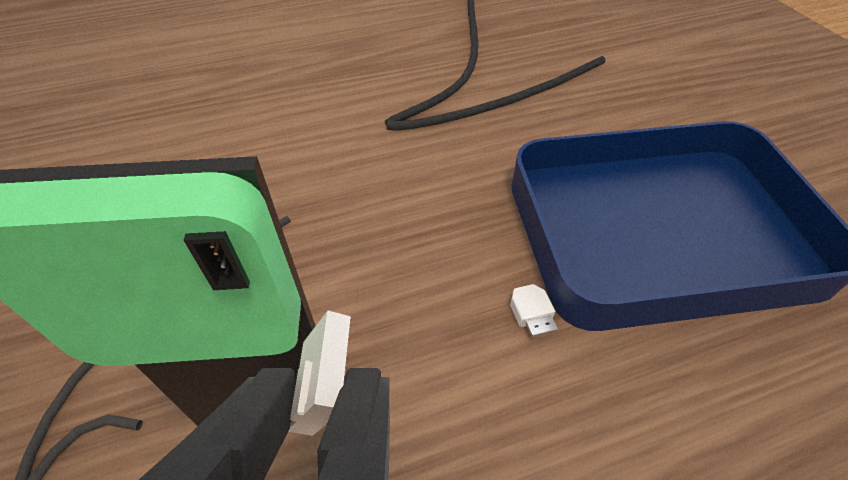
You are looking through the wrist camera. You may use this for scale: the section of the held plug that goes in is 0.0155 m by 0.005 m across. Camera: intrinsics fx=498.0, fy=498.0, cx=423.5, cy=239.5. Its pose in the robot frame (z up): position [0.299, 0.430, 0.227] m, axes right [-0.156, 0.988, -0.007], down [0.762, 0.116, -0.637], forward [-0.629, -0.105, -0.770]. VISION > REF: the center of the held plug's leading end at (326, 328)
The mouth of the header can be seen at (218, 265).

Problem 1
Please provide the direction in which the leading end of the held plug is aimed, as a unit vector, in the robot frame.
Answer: [-0.99, -0.16, 0.01]

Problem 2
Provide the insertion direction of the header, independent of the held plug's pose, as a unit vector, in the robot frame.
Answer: [-0.97, -0.23, 0.00]

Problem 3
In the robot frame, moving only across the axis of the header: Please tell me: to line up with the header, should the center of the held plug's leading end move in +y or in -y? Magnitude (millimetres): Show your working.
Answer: Move right ≈ -24.7 mm, along [-0.22, 0.93, -0.31]
Move away from the camera ≈ 3.5 mm, along [0.07, -0.30, -0.95]
y: -24.7 × 0.93 + 3.5 × -0.3 = -24.0 mm
So: -y, 24.0 mm

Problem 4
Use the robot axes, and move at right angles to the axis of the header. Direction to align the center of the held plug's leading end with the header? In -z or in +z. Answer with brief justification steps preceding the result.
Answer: Move right ≈ -24.7 mm, along [-0.22, 0.93, -0.31]
Move away from the camera ≈ 3.5 mm, along [0.07, -0.30, -0.95]
z: -24.7 × -0.31 + 3.5 × -0.95 = 4.3 mm
So: +z

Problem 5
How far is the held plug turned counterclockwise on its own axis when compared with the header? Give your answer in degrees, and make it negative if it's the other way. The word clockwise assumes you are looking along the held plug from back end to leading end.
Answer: -29

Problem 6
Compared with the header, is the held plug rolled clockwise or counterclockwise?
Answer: Clockwise

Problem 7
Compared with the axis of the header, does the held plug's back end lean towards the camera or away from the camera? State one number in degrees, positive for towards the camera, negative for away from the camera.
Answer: -2

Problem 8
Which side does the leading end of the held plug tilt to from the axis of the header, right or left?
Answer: Right

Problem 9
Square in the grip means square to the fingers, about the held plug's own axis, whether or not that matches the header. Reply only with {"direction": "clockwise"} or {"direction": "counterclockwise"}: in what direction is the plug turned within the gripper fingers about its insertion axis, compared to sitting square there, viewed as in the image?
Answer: {"direction": "clockwise"}

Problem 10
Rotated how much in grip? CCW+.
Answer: -29°

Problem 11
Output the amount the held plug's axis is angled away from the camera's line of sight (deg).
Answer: 62°

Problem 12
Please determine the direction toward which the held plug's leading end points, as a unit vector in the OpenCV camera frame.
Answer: [0.00, -0.78, 0.63]

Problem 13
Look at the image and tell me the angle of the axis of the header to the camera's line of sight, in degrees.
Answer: 55°

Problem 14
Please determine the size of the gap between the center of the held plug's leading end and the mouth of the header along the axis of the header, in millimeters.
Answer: 15.6 mm

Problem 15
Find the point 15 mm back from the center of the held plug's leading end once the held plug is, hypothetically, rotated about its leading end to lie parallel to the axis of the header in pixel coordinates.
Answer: (322, 395)

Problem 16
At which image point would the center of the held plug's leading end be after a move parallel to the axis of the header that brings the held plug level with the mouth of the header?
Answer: (329, 270)

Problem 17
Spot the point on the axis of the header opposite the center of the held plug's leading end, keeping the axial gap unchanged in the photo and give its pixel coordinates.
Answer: (203, 326)

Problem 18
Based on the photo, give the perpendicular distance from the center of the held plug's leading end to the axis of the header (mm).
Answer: 24.9 mm
